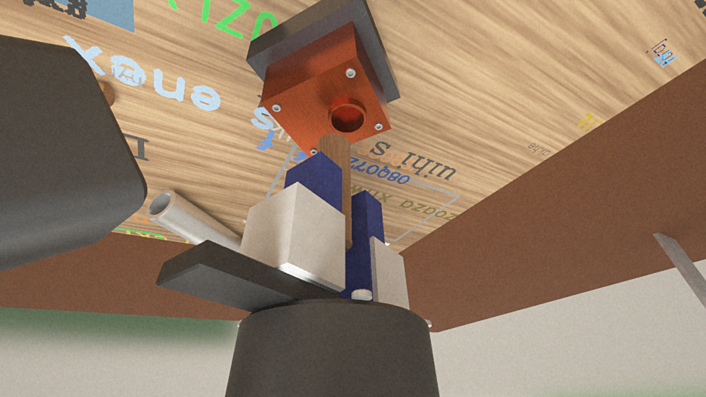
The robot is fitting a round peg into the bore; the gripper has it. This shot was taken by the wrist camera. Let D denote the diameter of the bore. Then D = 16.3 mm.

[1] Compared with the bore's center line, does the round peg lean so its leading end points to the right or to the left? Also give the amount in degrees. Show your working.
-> Leading end at x=333, y=143
10 mm back along its center line: x=333, y=159
If it were straight, that would be at x=334, y=158
The difference has a component of 1.0 px to the left
At about 2.17 px/mm, that's 1.0 / 2.17 = 0.5 mm
Its tail end leans asin(0.5 / 10) = 3° that way, so its leading end points to the right
Final answer: 3° right
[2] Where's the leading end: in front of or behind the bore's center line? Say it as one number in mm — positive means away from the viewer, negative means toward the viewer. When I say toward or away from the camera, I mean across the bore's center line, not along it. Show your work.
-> Leading end at x=333, y=143, bore at x=347, y=120
Gap along the axis ≈ 12.1 mm
Pushed straight in, it lands at x=333, y=125
Its miss has a component of 4.4 px away from the viewer
Scale that way ≈ 1.55 px/mm
Offset = 4.4 / 1.55 = 2.8 mm
Final answer: 2.8
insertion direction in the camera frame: [-0.05, -0.83, 0.56]
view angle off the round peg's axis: 46°
